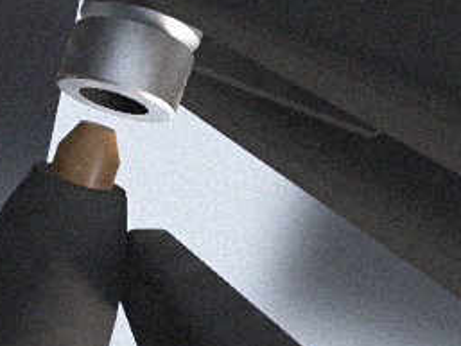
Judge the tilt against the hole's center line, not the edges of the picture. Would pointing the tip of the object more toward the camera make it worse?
Yes

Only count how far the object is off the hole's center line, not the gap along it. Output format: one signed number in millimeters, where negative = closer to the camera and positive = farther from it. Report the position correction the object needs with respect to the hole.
2.9

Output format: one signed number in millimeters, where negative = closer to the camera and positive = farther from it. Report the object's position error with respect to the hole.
-2.9

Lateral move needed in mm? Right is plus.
0.7 mm
